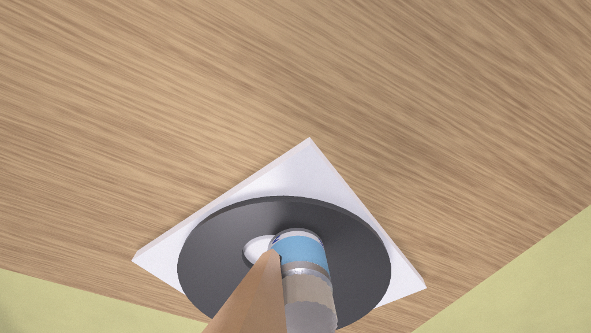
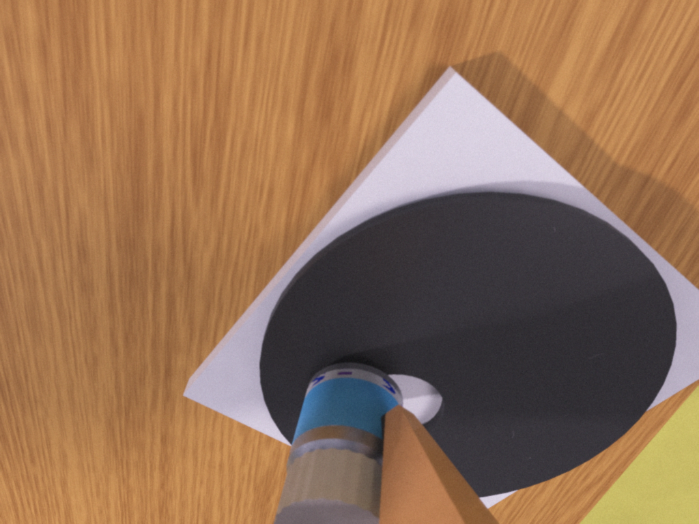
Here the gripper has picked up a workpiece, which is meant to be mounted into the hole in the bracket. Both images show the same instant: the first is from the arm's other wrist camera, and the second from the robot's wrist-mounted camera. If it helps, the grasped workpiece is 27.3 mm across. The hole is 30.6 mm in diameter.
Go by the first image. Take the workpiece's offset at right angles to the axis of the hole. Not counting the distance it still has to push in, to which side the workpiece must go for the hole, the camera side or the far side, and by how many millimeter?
To the far side, 9.0 mm.
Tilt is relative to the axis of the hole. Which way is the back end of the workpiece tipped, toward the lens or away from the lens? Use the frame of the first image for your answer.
Toward the lens
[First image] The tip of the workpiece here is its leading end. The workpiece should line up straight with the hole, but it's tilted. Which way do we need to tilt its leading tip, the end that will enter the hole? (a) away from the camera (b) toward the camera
b
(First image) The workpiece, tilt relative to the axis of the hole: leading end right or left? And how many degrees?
left, 3 deg
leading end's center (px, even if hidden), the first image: (295, 247)
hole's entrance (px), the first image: (271, 256)
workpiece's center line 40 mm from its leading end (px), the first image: (301, 324)
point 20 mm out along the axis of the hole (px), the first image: (268, 292)
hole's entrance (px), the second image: (393, 411)
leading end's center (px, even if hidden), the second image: (355, 393)
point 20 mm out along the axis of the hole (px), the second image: (398, 471)
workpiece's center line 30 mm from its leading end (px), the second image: (340, 489)
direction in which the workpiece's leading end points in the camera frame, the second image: [0.13, -0.51, 0.85]
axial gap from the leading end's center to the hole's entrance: 1.7 mm
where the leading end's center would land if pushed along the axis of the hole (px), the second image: (355, 389)
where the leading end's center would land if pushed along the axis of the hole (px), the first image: (295, 245)
